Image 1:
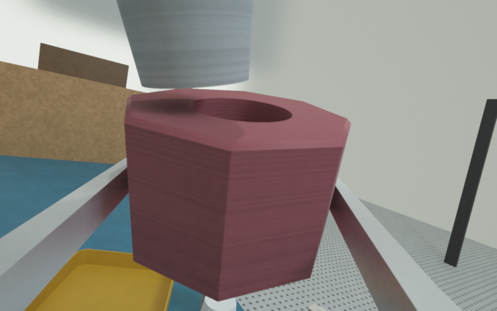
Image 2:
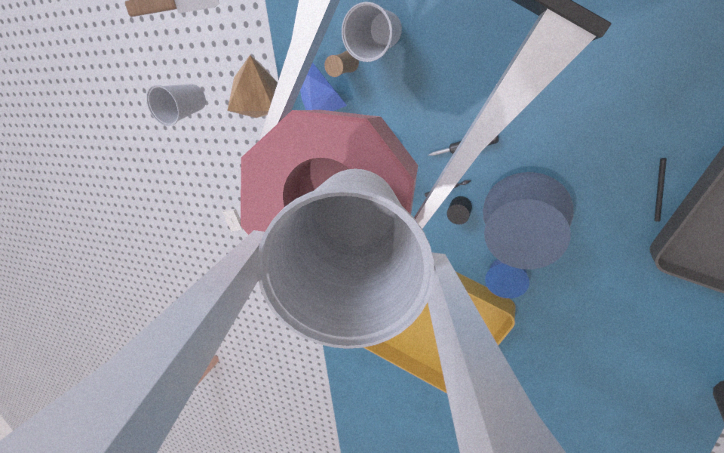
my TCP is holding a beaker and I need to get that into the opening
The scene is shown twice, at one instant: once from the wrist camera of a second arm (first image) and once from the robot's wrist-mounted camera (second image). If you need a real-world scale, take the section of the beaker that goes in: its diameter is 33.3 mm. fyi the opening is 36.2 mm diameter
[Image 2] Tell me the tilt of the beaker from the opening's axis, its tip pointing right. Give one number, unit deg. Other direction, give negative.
-7.5
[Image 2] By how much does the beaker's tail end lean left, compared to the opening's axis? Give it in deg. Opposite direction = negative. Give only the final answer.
-7.5
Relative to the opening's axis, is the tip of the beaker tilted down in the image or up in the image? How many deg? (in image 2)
up, 3.8°
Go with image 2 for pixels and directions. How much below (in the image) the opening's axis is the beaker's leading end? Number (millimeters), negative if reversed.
1
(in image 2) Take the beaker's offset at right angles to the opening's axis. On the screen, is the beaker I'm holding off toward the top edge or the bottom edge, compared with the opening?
bottom
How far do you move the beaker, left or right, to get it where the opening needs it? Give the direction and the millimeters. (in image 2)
16 mm left
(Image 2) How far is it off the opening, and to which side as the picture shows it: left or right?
16 mm to the right
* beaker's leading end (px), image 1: (196, 81)
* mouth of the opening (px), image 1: (241, 108)
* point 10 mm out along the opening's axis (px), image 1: (244, 79)
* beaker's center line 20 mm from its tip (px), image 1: (188, 10)
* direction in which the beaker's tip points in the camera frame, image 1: [0.04, 0.93, 0.37]
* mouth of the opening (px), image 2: (322, 200)
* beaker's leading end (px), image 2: (356, 209)
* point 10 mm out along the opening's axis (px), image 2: (316, 205)
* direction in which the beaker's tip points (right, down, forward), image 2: [0.04, -0.35, 0.94]
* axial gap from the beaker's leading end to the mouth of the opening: 8 mm
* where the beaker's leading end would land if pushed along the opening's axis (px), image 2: (359, 204)
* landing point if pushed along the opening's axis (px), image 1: (195, 107)
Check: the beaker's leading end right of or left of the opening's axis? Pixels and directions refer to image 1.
left
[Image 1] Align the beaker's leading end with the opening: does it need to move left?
no
